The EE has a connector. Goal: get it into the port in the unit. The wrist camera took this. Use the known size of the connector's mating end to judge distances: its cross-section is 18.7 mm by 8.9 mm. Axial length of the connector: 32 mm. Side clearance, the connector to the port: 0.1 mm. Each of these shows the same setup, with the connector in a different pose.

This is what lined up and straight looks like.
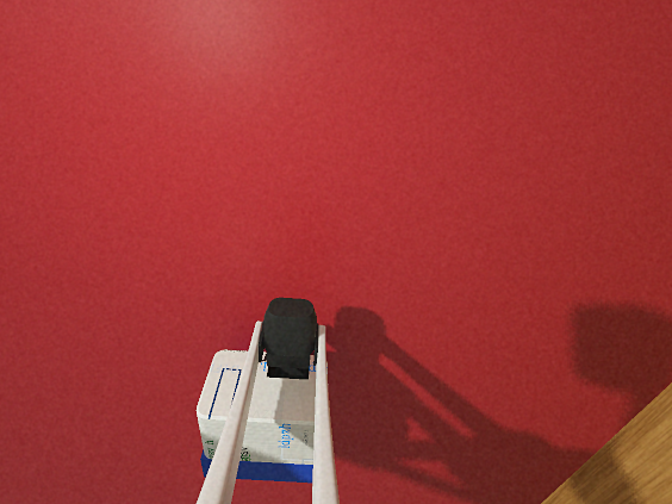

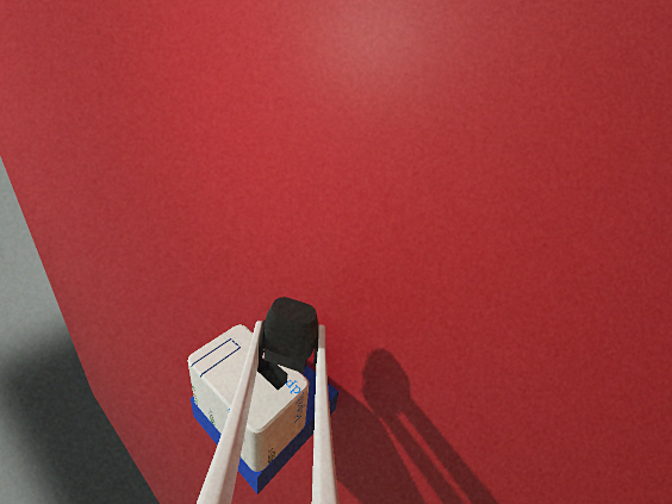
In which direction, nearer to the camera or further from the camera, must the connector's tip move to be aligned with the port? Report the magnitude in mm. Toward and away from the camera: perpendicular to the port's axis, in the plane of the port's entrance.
3.0 mm further
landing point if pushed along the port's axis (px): (285, 376)

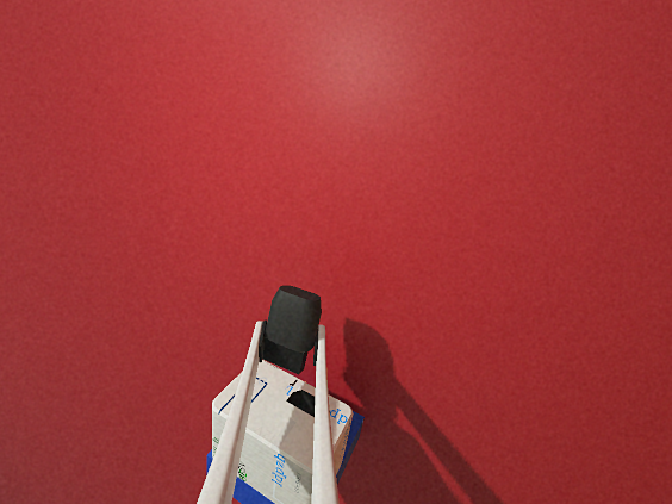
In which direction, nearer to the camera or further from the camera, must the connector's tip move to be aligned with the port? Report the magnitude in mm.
6.5 mm nearer
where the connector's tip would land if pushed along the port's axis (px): (280, 387)

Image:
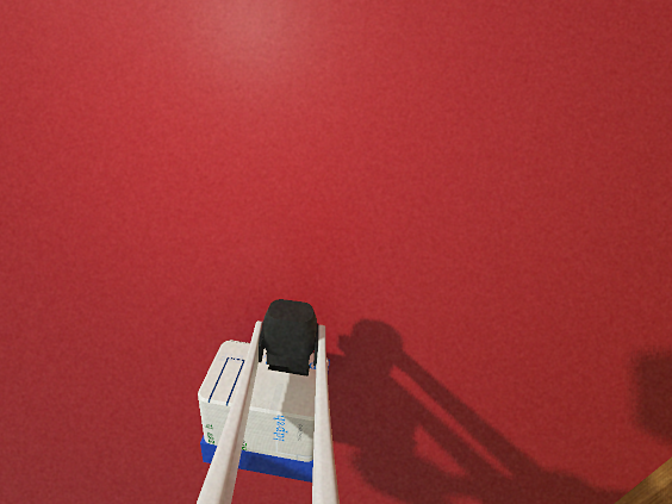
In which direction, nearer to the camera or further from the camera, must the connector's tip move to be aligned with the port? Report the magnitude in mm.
3.1 mm further
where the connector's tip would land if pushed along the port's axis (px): (288, 370)
